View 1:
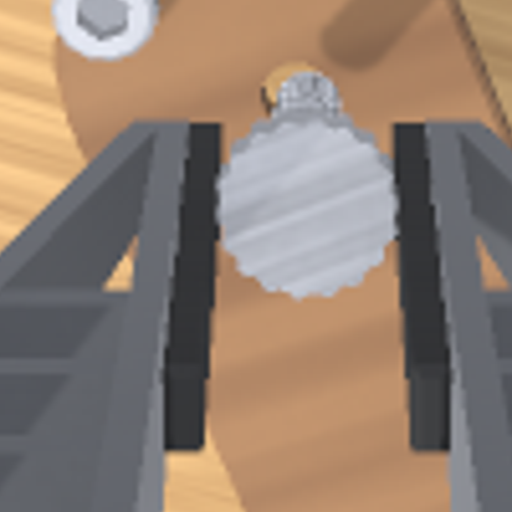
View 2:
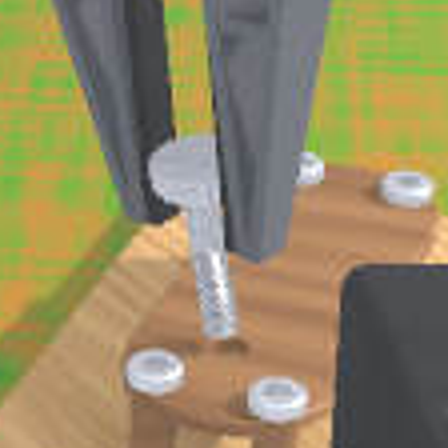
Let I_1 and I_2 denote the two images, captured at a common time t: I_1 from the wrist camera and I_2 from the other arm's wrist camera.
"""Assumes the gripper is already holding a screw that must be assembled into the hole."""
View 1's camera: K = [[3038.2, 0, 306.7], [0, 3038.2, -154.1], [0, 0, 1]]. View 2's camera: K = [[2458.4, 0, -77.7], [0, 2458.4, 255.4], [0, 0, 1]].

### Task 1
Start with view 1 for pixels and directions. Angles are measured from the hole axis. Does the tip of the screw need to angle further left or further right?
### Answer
Further right
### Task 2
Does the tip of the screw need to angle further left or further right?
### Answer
Further right
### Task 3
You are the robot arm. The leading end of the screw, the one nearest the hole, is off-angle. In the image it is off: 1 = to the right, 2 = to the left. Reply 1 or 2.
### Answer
2
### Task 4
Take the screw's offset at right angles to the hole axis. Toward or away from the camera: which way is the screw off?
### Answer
Toward the camera
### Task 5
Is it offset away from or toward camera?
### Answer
Toward
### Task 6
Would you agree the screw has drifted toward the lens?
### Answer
Yes
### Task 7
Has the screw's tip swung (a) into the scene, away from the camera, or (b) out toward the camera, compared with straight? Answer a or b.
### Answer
a
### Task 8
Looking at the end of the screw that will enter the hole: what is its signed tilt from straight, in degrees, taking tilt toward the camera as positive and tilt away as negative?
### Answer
-11°
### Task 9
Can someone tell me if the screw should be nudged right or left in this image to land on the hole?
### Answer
It should be nudged left.
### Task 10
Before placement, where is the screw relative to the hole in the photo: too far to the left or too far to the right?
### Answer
It's too far to the right.
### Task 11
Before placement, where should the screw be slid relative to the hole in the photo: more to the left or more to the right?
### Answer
It should be slid more to the left.
